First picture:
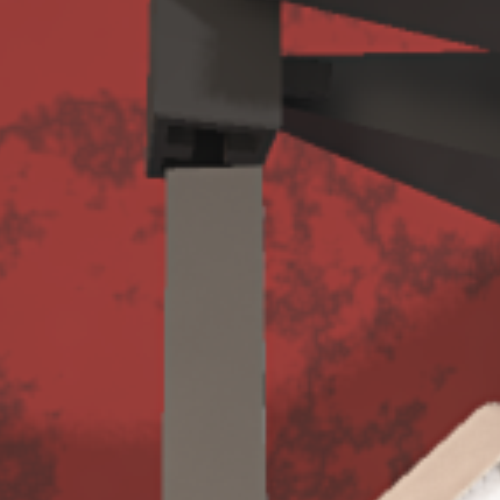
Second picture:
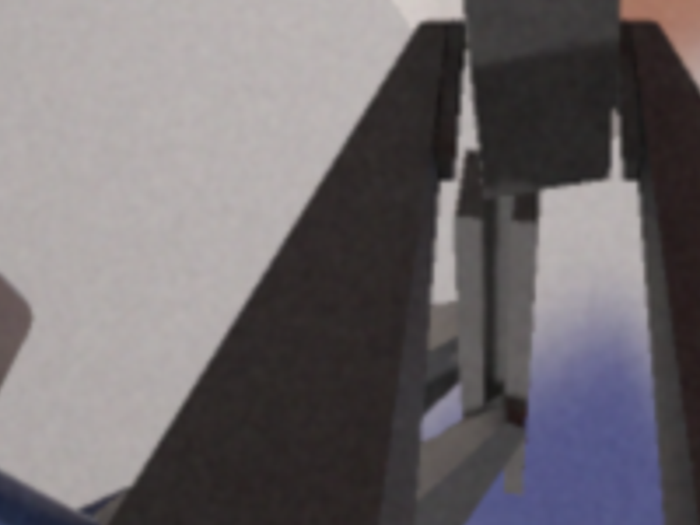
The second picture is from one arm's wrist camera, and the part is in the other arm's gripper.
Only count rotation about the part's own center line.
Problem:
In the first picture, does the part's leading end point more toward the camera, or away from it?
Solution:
Away

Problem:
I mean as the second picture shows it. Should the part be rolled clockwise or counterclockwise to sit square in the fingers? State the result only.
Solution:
Counterclockwise

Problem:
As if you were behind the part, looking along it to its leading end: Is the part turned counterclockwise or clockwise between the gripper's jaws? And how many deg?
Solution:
4 degrees counterclockwise

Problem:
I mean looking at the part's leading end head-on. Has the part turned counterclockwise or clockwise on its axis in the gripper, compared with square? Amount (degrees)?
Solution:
4 degrees clockwise
